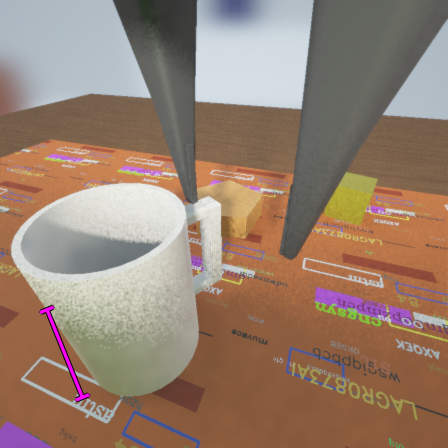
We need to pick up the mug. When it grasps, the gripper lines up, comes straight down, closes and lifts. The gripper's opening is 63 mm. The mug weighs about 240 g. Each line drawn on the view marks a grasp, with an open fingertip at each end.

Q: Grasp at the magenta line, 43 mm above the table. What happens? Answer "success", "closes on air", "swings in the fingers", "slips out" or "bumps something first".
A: slips out
